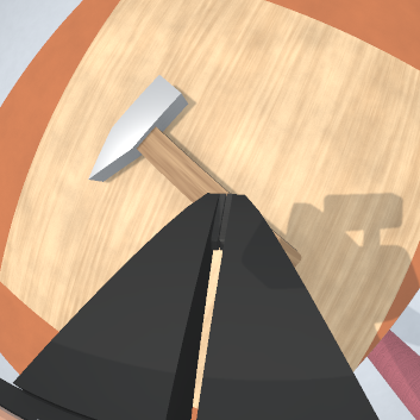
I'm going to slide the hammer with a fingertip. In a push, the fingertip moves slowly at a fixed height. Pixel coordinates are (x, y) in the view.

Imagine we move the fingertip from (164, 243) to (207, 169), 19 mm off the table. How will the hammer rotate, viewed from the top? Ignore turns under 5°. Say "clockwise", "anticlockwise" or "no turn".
anticlockwise
